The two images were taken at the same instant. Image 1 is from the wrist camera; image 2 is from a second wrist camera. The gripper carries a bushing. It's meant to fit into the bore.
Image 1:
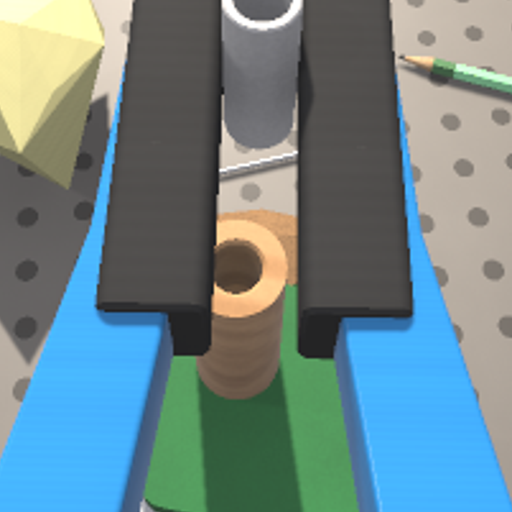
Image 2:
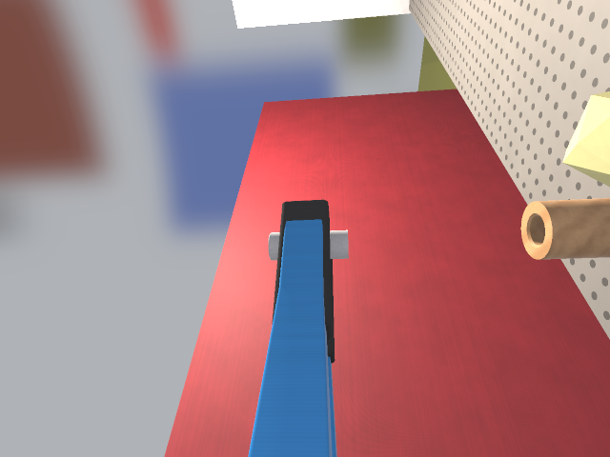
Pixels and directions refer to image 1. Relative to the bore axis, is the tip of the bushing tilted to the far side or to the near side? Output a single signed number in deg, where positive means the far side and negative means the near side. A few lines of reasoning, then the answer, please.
If it were straight, the bushing would be seen about 32° from end-on
It's seen about 32° from end-on
Its tail end leans 32 - 32 = 0°
Answer: 0
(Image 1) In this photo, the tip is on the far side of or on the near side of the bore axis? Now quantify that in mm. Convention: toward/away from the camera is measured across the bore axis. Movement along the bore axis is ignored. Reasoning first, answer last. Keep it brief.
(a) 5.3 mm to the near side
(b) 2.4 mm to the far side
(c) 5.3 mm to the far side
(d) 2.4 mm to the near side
Image 1: tip at (259,118), bore at (236,266)
Image 2: tip at (348,244), bore at (535,230)
Let g be the gap along the axis, d the offset away from image 1's camera, and s the offset to the right in image 1
s ≈ 3.4 mm
In image 1 it looks 18.4 mm out along the axis: 0.39 g + 0.92 d - 0.02 s = 18.4
In image 2 it looks 50.5 mm out along the axis: 0.89 g + 0.28 d - 0.36 s = 50.5
Solving: g = 59.8 mm, d = -5.3 mm
Answer: a
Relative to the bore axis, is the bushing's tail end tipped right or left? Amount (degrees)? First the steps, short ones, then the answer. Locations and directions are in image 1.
Tip at (259,118)
20 mm back along its center line: (261,24)
If it were straight, that would be at (261,25)
The difference has a component of 0.5 px right
At about 8.86 px/mm, that's 0.5 / 8.86 = 0.1 mm
Its tail end leans asin(0.1 / 20) = 0° that way
Answer: 0°
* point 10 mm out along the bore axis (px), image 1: (235,243)
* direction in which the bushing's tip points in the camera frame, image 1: [-0.02, 0.61, 0.79]
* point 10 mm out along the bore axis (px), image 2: (502,231)
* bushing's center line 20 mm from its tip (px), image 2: (285,246)
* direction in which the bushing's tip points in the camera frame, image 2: [1.00, -0.03, -0.08]
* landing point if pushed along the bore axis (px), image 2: (546,237)
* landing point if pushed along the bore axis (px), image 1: (254,295)
